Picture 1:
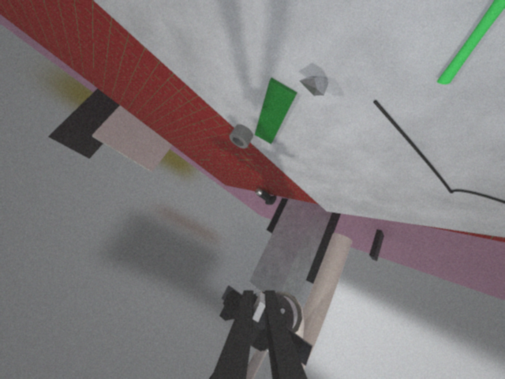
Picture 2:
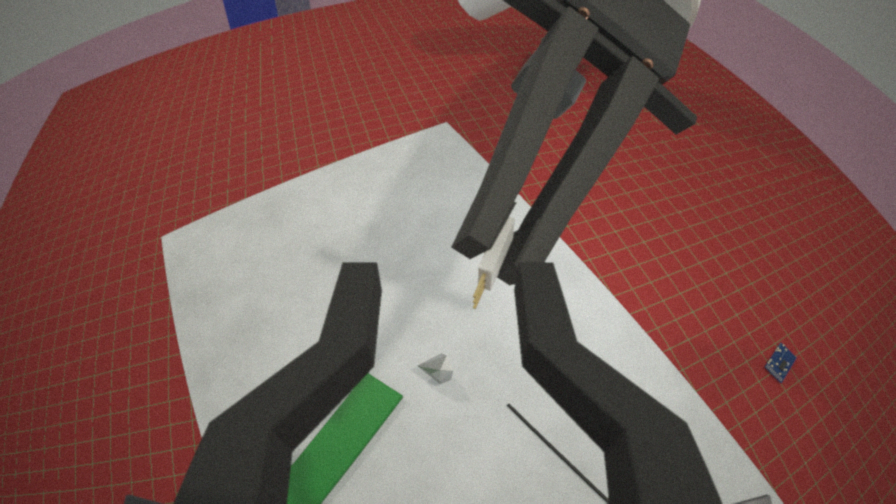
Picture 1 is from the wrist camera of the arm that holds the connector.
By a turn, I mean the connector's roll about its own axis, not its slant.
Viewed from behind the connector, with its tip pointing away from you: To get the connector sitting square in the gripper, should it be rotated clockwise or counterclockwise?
Counterclockwise
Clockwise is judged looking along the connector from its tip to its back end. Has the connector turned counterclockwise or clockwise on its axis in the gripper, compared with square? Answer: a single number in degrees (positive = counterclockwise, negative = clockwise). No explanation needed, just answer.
27.2
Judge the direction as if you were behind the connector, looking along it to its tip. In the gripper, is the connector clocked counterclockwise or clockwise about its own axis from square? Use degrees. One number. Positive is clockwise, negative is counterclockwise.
27.2
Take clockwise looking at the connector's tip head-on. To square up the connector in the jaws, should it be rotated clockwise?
Yes
